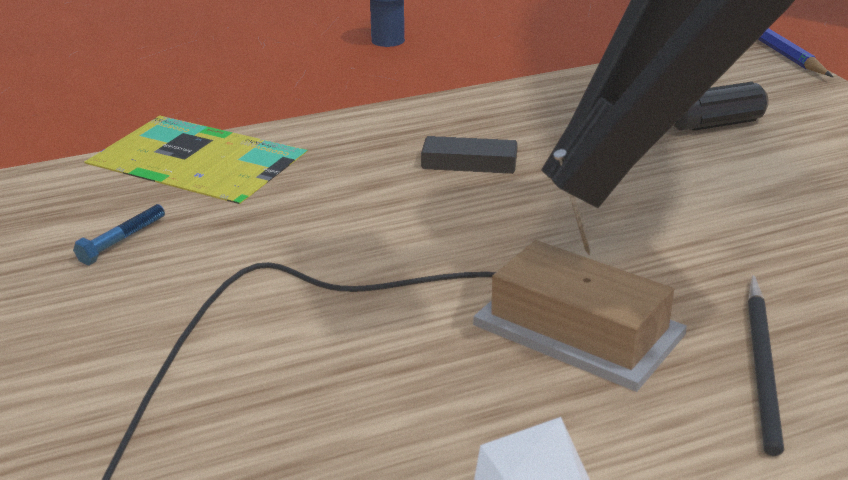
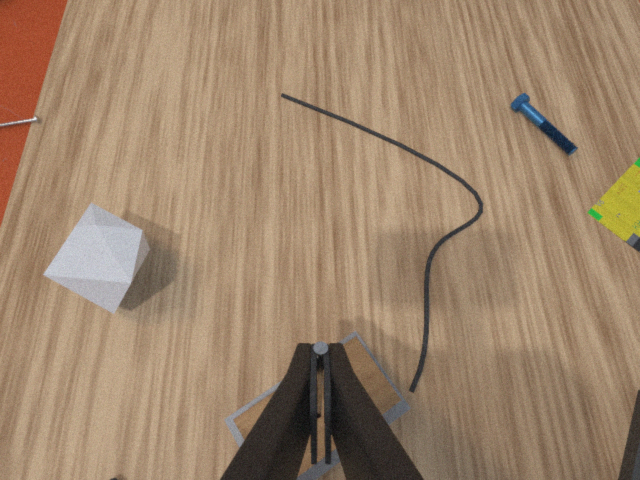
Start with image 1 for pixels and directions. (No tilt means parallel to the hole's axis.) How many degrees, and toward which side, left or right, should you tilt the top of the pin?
16 degrees, right
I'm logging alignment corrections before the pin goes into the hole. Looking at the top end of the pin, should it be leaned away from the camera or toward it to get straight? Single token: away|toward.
away
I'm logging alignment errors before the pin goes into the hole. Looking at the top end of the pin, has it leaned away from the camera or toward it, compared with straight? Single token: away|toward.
toward
